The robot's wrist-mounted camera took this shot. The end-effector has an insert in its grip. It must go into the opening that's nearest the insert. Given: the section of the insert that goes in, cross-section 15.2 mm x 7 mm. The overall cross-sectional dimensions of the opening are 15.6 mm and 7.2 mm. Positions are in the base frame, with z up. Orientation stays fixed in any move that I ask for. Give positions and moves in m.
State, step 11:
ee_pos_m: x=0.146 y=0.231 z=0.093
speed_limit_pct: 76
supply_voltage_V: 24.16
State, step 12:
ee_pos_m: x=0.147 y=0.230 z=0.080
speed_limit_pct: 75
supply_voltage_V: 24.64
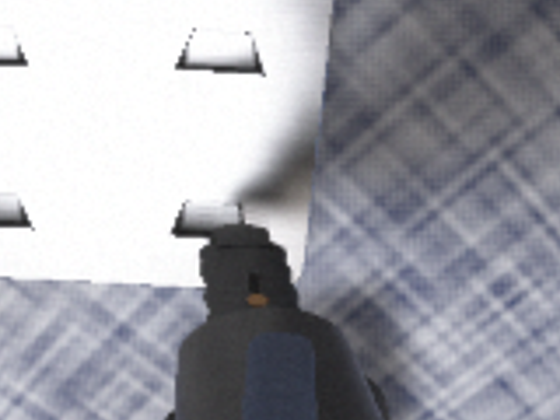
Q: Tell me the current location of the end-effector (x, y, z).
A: x=0.147 y=0.230 z=0.080
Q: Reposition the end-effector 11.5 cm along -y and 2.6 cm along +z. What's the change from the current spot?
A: x=0.000 y=-0.115 z=0.026
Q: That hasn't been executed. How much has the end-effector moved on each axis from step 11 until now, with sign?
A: x=0.001 y=-0.001 z=-0.013
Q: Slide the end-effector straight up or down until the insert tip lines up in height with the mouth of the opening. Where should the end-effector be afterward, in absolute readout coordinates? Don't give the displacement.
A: x=0.147 y=0.230 z=0.073
